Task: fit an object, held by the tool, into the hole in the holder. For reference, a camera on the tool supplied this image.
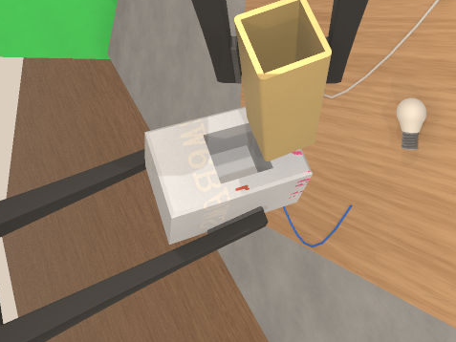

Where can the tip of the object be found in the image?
(280, 128)
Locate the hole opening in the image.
(238, 151)
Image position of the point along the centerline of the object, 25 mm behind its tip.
(281, 102)
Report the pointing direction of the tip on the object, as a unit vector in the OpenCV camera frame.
[-0.03, 0.43, 0.90]
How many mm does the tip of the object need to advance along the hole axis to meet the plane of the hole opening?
9.3 mm
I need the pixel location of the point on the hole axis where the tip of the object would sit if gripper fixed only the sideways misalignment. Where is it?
(241, 139)
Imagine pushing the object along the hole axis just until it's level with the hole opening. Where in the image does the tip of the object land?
(276, 140)
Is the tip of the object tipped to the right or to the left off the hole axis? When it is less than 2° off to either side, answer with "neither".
Right
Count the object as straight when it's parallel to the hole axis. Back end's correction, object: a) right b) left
a
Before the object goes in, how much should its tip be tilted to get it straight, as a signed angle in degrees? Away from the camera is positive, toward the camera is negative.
-11°
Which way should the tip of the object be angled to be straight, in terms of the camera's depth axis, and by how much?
Toward the camera, 11°
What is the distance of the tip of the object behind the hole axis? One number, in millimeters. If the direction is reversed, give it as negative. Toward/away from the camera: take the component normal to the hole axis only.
9.6
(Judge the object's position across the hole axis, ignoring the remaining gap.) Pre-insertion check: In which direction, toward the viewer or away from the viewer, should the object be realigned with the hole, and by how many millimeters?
Toward the viewer, 9.6 mm
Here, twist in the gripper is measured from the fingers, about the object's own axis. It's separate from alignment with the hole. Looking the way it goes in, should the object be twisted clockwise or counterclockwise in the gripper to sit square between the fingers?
It should be twisted clockwise in the gripper.
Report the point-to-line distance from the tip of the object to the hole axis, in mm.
15.6
